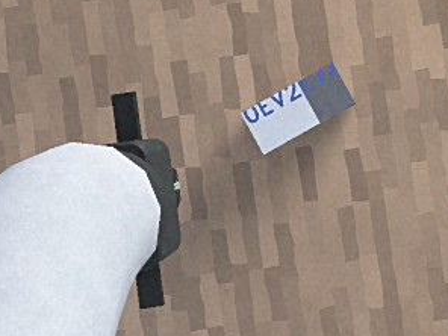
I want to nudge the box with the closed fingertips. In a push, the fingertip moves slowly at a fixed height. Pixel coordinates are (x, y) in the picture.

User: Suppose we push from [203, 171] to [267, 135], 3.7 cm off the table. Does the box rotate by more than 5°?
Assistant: No
